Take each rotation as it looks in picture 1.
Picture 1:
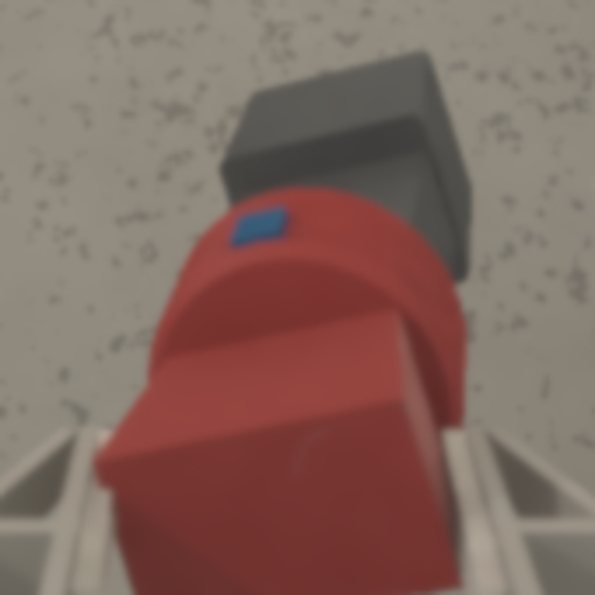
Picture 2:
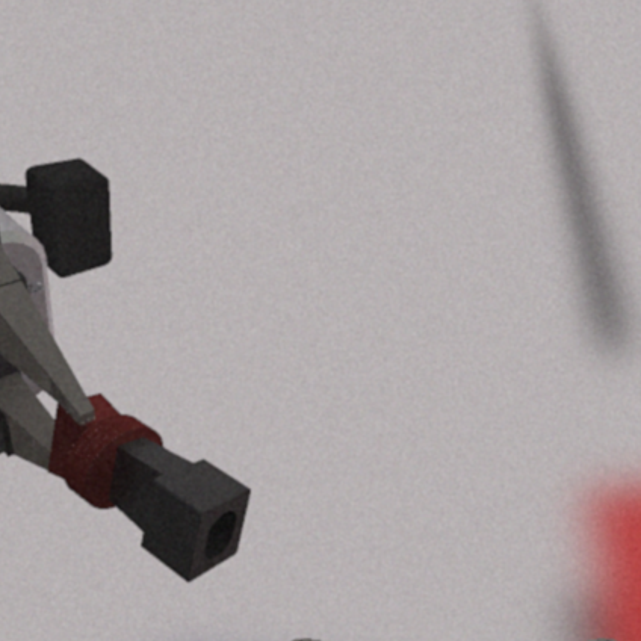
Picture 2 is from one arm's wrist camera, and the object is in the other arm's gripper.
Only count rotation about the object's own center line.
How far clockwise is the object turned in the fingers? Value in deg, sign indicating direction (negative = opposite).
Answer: -18
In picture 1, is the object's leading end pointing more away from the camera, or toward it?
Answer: away
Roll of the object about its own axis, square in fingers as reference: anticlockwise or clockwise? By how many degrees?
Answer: anticlockwise, 18°
